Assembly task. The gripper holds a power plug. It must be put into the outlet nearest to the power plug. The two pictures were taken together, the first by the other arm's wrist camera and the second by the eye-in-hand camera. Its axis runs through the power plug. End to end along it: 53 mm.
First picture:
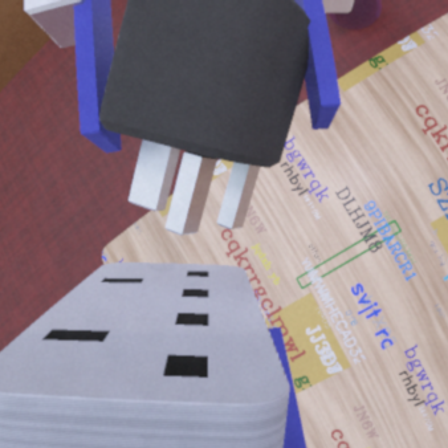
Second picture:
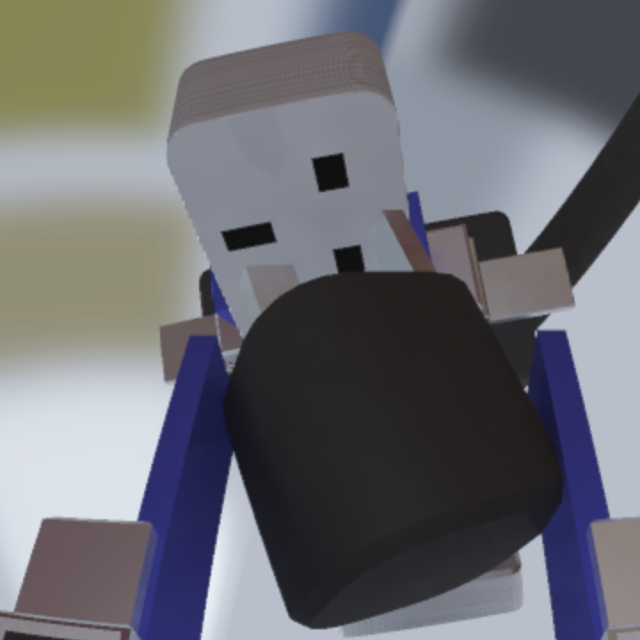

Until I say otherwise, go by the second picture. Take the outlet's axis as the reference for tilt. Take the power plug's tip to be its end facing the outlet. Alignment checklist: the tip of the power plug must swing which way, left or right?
right

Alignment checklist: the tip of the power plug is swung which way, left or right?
left

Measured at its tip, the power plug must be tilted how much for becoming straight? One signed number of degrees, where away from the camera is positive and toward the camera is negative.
+4°

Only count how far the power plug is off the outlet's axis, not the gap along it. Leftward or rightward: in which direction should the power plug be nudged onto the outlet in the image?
Leftward

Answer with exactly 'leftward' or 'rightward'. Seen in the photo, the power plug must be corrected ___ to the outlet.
leftward

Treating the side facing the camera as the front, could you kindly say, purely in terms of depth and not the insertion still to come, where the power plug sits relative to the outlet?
In front of it

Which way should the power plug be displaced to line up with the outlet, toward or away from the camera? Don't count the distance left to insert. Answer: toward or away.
away

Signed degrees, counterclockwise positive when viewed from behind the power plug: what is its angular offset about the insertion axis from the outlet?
-28

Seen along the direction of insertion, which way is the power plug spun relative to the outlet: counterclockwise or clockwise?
It's spun clockwise.
